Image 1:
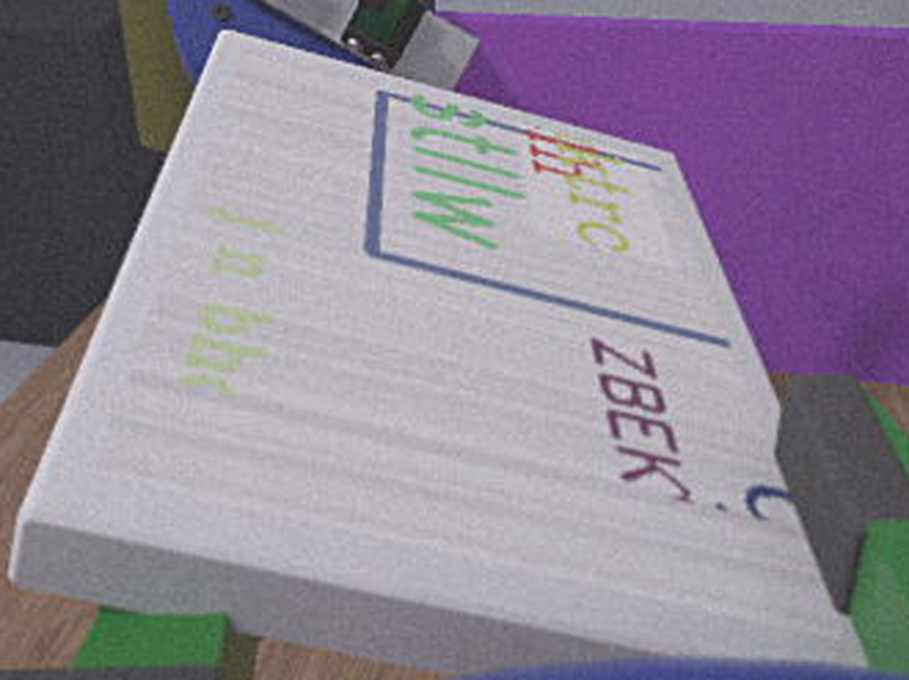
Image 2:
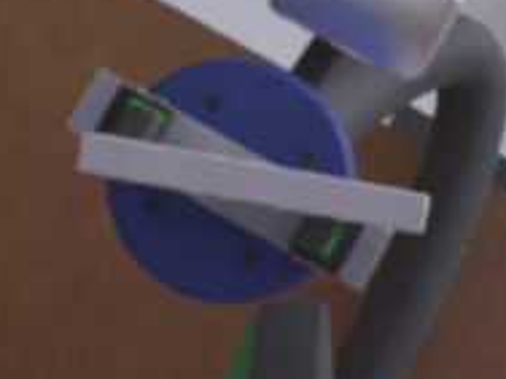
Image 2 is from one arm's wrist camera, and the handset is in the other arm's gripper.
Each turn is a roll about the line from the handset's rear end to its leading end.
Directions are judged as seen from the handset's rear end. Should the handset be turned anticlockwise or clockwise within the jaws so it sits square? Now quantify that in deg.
Anticlockwise, 18.7 degrees
